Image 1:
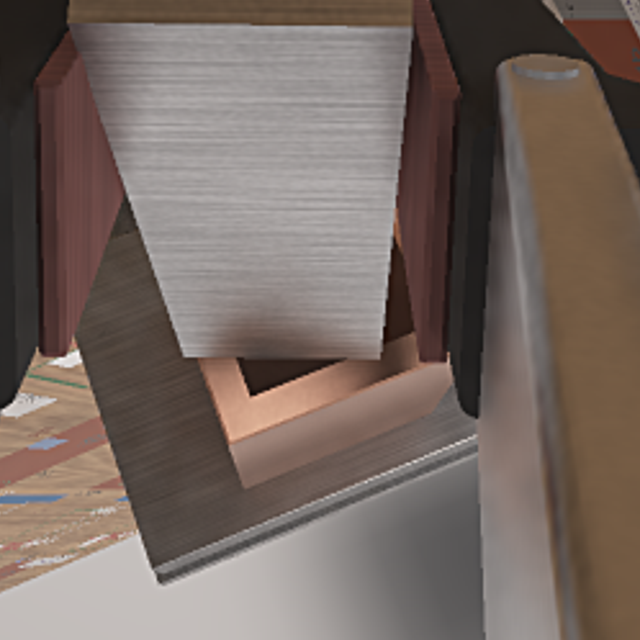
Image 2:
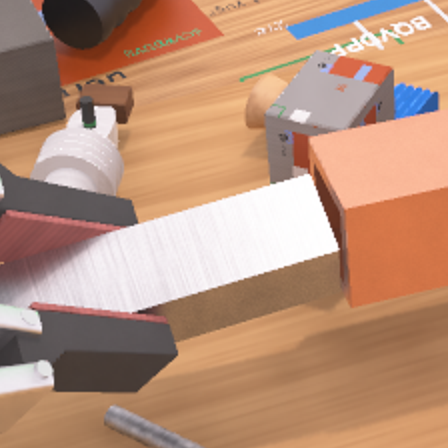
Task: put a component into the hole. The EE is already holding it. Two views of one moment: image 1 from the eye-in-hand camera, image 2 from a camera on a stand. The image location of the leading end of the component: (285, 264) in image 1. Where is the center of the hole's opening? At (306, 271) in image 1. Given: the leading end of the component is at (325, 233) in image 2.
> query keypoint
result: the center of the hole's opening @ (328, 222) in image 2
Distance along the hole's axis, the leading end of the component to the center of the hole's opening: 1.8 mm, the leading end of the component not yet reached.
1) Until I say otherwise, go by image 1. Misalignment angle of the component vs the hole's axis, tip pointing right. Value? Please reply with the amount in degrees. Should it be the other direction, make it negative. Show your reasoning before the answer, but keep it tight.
Tip at (285, 264)
50 mm back along its center line: (269, 108)
If it were straight, that would be at (283, 154)
The difference has a component of 14.7 px left
At about 9.96 px/mm, that's 14.7 / 9.96 = 1.5 mm
Its back end leans asin(1.5 / 50) = 2° that way, so its tip points right
=> 2
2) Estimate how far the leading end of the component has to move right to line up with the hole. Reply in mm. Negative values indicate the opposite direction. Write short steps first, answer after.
Tip at (285, 264), hole at (306, 271)
Gap along the axis ≈ 1.8 mm
Pushed straight in, it lands at (285, 267)
Its miss has a component of 21.5 px left
Scale that way ≈ 7.58 px/mm
Offset = 21.5 / 7.58 = 2.8 mm
=> 2.8
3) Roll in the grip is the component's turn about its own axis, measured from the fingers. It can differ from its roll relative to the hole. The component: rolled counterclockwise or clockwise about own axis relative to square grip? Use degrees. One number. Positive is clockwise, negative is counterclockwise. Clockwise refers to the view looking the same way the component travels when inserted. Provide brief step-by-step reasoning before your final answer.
Across its tip, its midline runs from (189, 263) to (380, 265)
Square in the fingers, that would run from (189, 263) to (380, 265)
So it's rolled about 0°
=> 0
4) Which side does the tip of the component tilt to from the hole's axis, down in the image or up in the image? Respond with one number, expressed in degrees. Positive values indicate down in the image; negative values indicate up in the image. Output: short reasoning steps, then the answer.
Tip at (285, 264)
50 mm back along its center line: (269, 108)
If it were straight, that would be at (283, 154)
The difference has a component of 47.1 px up in the image
At about 9.51 px/mm, that's 47.1 / 9.51 = 5.0 mm
Its back end leans asin(5.0 / 50) = 6° that way, so its tip points down in the image
=> 6
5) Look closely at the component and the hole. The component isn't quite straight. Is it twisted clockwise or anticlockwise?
clockwise
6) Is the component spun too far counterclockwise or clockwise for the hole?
Clockwise
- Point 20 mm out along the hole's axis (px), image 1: (308, 235)
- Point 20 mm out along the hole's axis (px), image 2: (258, 238)
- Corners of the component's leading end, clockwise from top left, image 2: (309, 173), (339, 249), (341, 292), (313, 218)
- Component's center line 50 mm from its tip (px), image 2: (149, 286)
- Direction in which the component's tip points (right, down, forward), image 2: [0.93, -0.30, 0.22]
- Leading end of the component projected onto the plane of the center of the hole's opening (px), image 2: (331, 232)
